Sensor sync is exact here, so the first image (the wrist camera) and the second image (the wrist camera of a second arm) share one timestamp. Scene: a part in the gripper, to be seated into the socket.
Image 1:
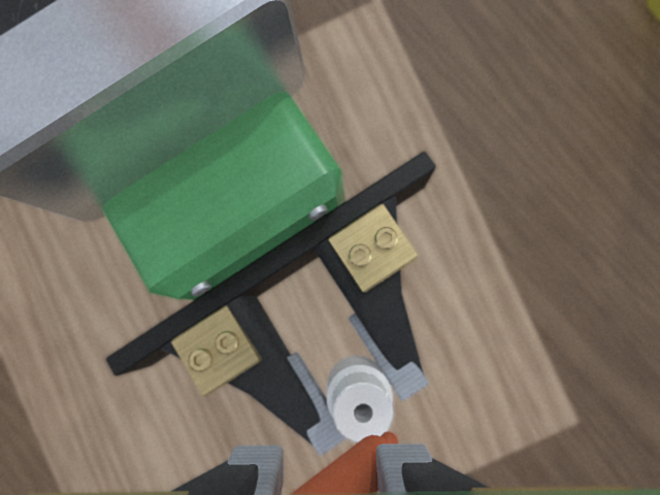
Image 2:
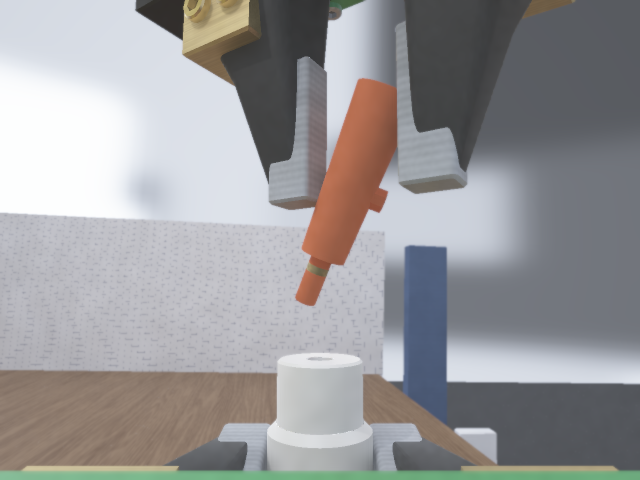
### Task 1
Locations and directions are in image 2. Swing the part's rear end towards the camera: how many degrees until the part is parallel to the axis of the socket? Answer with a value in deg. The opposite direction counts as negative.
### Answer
-16.8
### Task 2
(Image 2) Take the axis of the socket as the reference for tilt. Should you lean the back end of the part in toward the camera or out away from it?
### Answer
away
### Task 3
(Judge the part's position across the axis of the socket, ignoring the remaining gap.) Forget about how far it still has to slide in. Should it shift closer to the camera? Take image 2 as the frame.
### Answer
Yes
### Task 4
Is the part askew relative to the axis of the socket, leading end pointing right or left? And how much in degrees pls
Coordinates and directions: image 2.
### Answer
Left, 20.7°
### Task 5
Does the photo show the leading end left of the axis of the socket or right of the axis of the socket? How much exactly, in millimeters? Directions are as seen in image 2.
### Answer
Left, 2.7 mm
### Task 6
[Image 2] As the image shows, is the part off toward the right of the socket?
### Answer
No
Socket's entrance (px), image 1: [363, 413]
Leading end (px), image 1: [389, 440]
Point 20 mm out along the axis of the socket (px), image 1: [371, 449]
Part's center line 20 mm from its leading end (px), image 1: [352, 479]
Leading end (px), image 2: [304, 301]
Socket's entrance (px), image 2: [319, 358]
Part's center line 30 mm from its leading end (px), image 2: [366, 143]
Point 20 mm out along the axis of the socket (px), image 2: [319, 240]
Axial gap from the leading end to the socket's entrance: 9.4 mm
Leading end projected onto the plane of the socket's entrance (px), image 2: [304, 354]
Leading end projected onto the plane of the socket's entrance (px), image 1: [384, 424]
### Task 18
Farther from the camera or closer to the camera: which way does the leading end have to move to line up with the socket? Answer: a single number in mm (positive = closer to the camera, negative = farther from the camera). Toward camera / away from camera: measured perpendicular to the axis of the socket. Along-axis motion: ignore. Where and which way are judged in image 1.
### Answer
3.8
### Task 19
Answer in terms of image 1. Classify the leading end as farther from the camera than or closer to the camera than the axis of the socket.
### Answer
Farther
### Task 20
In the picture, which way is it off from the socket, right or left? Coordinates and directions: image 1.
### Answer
right
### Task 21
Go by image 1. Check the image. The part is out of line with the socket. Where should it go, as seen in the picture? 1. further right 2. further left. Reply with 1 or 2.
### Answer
2
